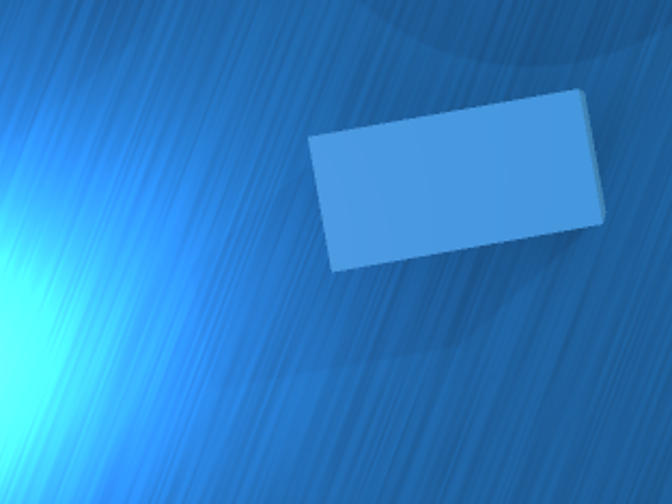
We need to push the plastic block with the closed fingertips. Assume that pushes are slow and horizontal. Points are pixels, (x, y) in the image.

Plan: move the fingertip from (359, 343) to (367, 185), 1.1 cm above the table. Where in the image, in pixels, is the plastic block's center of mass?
(465, 177)

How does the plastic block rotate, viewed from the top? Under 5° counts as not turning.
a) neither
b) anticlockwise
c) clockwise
c
